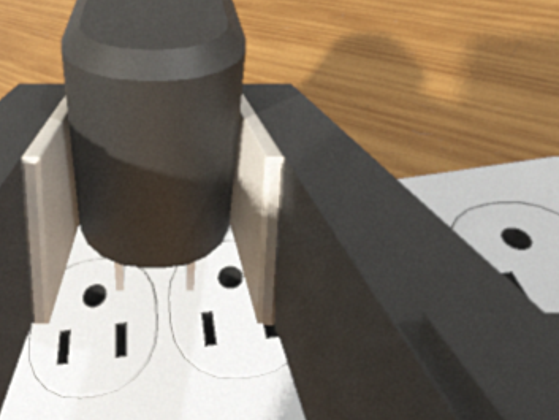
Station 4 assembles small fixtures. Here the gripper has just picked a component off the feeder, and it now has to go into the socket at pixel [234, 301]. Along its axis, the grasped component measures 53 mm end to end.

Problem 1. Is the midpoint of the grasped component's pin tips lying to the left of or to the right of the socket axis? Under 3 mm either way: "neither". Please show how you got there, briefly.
Tip at (155, 256), socket at (234, 301)
Gap along the axis ≈ 21.6 mm
Pushed straight in, it lands at (171, 310)
Its miss has a component of 63.4 px to the left
Scale that way ≈ 4.52 px/mm
Offset = 63.4 / 4.52 = 14.0 mm
So: Left

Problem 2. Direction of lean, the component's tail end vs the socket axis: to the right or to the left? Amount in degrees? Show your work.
Tip at (155, 256)
50 mm back along its center line: (154, 17)
If it were straight, that would be at (93, 49)
The difference has a component of 64.9 px to the right
At about 7.12 px/mm, that's 64.9 / 7.12 = 9.1 mm
Its tail end leans asin(9.1 / 50) = 10° that way, so its tip points to the left
So: 10 degrees right

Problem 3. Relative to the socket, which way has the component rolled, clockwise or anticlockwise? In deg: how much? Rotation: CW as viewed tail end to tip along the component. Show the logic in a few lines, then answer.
Across its tip, its midline runs from (118, 256) to (191, 256)
Matched to the socket, that would run from (118, 257) to (191, 255)
So it's rolled about 2° clockwise
So: 2 degrees clockwise

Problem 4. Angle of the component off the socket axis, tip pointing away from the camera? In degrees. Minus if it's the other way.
-8

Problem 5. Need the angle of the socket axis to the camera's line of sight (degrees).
28

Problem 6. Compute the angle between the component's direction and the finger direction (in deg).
73

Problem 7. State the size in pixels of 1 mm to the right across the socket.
4.5

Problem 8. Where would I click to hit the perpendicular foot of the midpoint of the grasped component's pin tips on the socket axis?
(226, 245)

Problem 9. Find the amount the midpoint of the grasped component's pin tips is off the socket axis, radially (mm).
14.1
